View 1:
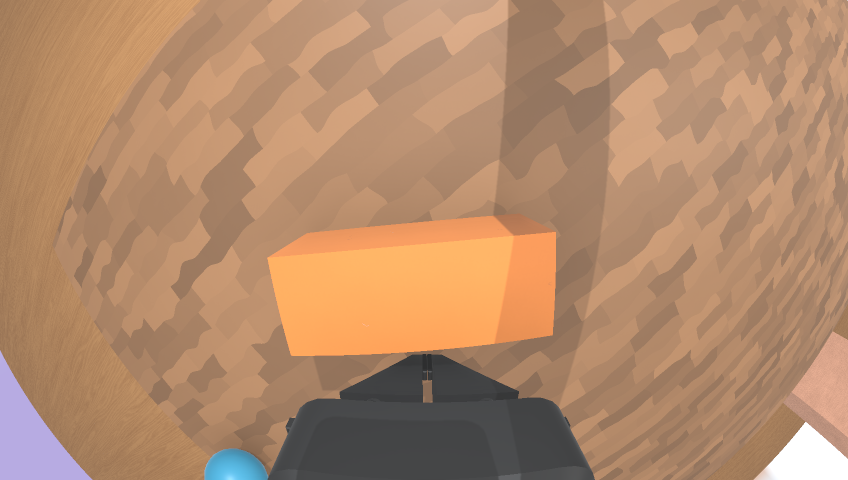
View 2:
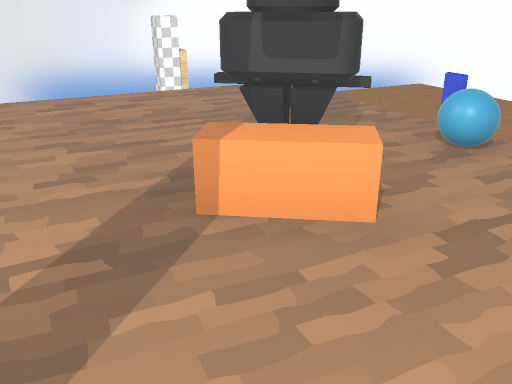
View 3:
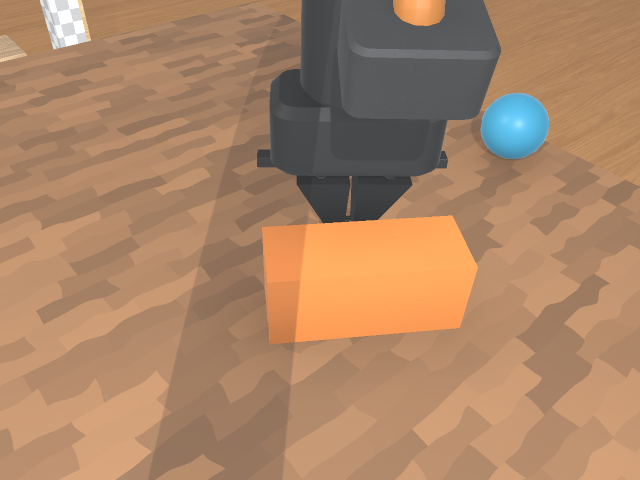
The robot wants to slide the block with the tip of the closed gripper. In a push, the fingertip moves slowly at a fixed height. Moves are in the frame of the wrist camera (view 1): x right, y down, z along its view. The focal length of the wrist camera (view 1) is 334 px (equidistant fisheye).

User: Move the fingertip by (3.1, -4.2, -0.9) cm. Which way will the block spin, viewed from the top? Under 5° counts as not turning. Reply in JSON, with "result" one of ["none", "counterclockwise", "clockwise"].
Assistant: {"result": "counterclockwise"}

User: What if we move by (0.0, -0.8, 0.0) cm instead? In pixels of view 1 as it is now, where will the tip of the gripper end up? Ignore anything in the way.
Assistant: (426, 342)

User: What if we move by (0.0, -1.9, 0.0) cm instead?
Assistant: (426, 319)

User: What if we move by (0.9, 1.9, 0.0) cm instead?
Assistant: (444, 392)

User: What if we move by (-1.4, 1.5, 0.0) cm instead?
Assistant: (397, 386)
